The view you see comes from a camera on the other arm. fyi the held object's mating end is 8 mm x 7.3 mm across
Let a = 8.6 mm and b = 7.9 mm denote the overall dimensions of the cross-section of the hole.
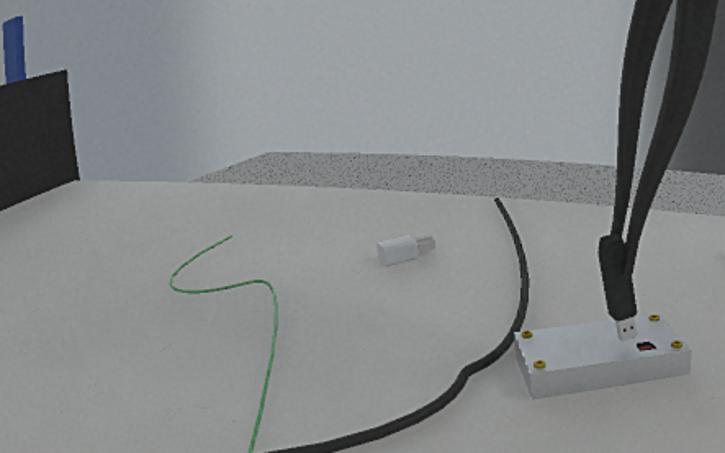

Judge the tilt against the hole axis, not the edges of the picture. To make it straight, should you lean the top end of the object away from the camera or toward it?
away
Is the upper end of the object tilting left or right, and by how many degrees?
Left, 10 degrees
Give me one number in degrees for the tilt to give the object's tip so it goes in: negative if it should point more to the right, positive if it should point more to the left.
+10°
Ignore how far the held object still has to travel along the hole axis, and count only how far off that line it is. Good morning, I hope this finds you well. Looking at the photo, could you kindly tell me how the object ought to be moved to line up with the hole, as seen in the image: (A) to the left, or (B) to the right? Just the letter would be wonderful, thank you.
B
